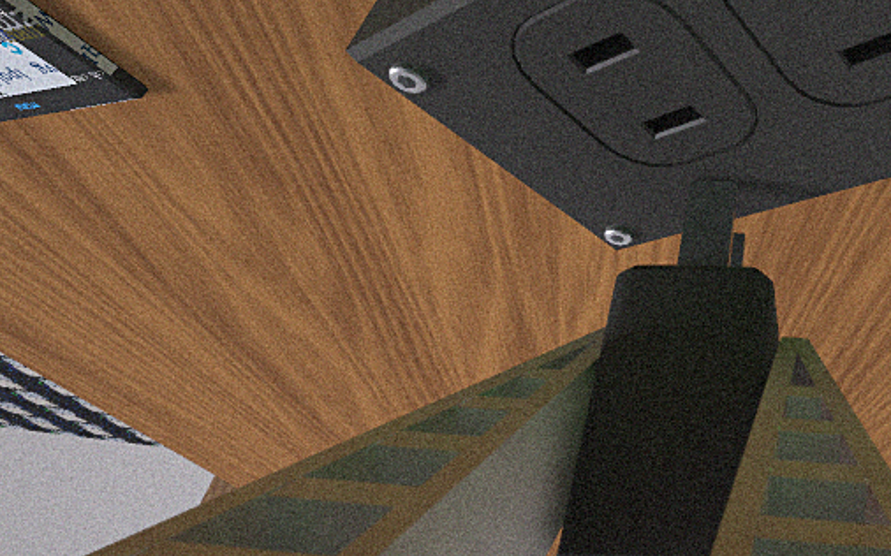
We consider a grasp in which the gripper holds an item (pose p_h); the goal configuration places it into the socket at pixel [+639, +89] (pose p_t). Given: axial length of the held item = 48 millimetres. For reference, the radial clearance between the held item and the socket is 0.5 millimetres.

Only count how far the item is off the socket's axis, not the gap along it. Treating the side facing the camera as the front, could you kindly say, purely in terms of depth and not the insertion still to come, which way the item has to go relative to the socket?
Toward the front

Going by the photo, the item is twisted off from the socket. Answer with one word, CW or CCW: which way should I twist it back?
CCW

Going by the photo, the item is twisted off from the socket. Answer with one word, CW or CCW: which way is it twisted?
CW

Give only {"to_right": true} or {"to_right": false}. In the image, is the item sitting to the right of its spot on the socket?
{"to_right": true}

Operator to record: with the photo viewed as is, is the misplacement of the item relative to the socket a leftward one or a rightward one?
Rightward

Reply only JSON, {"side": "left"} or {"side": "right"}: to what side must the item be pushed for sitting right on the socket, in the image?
{"side": "left"}
